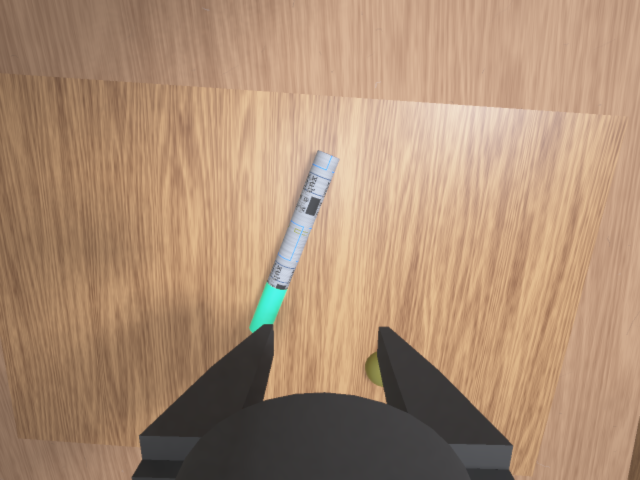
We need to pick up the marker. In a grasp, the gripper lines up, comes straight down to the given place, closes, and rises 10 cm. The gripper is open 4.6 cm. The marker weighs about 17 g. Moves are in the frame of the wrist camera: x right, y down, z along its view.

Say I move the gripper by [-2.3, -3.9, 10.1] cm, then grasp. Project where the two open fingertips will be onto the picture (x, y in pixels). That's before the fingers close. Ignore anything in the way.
[259, 246] and [323, 247]

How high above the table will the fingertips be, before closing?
0.6 cm

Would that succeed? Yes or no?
Yes

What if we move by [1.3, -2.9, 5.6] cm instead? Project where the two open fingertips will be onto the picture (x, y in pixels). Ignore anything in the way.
[307, 265] and [384, 266]

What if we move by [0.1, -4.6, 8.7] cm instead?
[291, 237] and [359, 238]

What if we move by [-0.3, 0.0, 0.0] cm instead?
[267, 338] and [371, 340]

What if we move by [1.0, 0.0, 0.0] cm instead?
[295, 338] and [399, 340]
